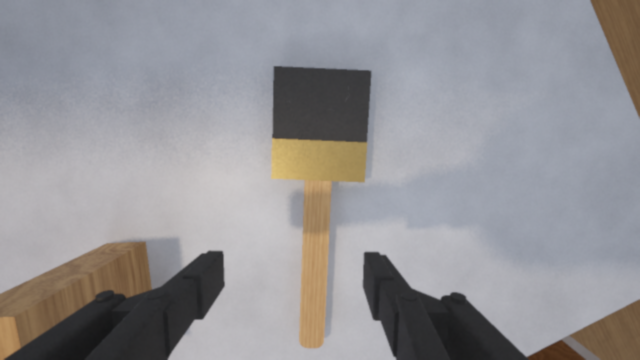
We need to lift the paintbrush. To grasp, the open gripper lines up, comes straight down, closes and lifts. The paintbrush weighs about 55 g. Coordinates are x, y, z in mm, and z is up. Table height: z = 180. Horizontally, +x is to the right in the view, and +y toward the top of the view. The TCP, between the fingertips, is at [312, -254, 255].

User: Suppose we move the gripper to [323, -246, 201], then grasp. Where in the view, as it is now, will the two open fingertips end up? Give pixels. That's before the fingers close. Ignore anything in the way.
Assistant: [269, 219] and [366, 219]

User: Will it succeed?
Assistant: No.
